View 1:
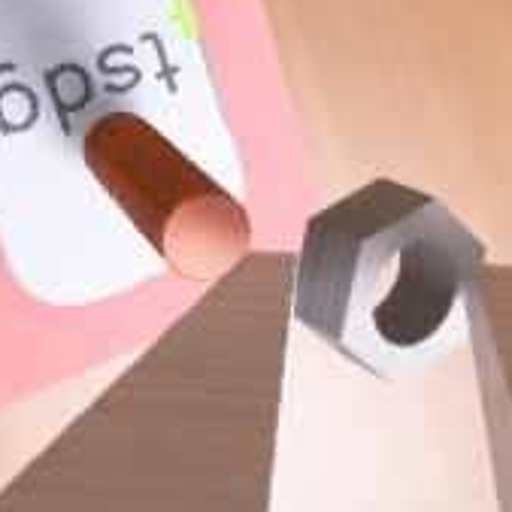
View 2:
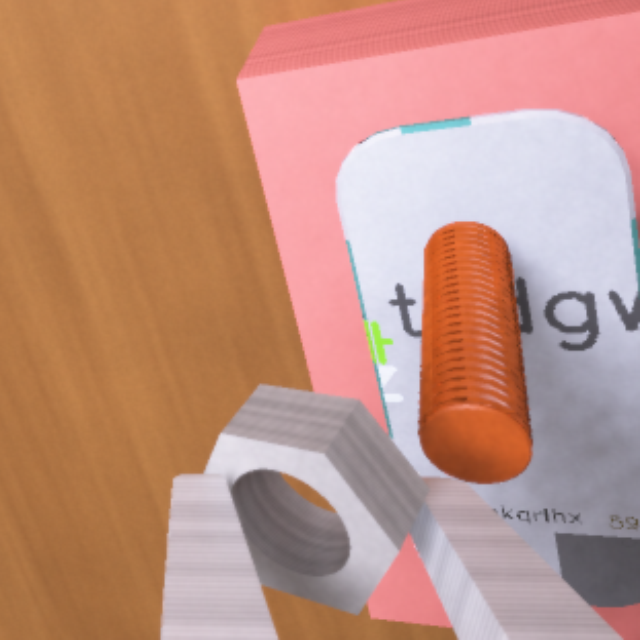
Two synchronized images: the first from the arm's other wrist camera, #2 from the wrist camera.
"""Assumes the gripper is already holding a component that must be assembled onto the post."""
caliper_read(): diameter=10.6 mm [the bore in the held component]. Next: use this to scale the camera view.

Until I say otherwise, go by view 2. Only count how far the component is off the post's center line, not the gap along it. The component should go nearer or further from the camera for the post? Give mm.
Further, 3 mm.
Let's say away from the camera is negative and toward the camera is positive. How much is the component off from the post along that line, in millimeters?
+3 mm
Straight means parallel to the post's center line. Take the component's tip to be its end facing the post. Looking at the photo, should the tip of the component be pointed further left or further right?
It should be pointed further left.
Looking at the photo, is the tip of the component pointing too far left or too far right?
It's pointing too far right.
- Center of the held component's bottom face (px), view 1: [359, 266]
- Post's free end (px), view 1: [206, 236]
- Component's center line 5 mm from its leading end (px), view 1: [392, 282]
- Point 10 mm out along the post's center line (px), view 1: [238, 268]
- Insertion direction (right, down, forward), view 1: [-0.34, -0.27, 0.90]
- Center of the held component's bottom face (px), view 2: [325, 464]
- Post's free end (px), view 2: [474, 446]
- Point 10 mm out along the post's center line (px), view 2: [477, 524]
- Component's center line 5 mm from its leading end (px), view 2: [303, 497]
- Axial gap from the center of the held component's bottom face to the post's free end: 9 mm
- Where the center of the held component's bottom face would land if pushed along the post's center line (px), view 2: [334, 401]
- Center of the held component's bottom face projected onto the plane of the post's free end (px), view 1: [324, 238]
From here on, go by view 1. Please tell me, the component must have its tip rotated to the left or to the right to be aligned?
To the right.
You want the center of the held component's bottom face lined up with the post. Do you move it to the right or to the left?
Left
